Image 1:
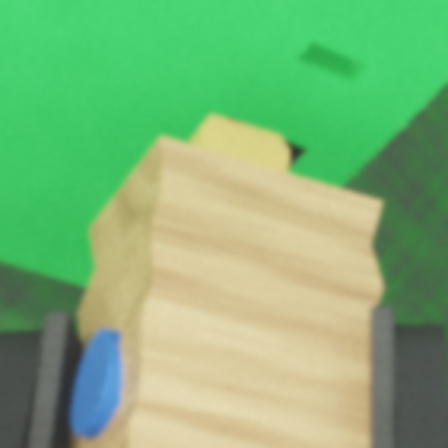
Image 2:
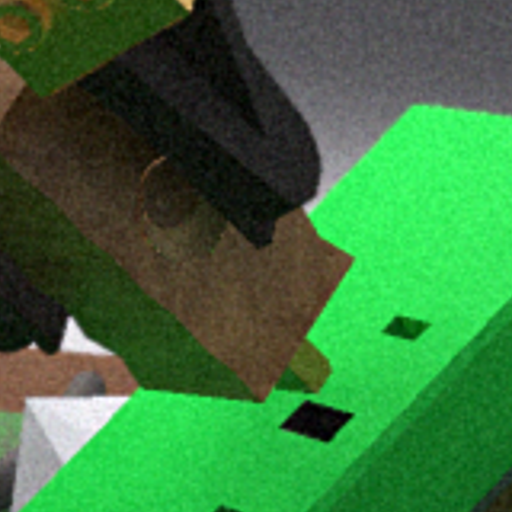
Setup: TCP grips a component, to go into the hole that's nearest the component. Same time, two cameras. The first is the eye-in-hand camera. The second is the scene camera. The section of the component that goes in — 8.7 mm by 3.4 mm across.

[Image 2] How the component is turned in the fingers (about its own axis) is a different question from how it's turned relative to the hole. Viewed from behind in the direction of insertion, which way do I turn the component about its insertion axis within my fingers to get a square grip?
Anticlockwise
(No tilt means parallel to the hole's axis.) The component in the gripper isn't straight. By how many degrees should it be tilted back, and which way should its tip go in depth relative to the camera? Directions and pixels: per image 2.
3.3°, tip toward the camera
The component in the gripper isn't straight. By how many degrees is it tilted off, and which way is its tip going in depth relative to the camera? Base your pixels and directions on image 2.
3.3°, tip away from the camera
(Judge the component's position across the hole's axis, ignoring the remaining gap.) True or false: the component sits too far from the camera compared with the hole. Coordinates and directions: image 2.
True
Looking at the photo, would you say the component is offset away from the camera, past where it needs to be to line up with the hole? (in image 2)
Yes
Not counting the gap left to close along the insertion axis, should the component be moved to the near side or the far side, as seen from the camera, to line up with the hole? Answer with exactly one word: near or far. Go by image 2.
near
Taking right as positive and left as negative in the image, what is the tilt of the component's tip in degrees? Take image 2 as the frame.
8.3°
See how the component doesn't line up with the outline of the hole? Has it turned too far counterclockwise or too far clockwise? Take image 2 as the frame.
counterclockwise
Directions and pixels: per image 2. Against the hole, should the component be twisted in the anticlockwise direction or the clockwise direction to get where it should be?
clockwise
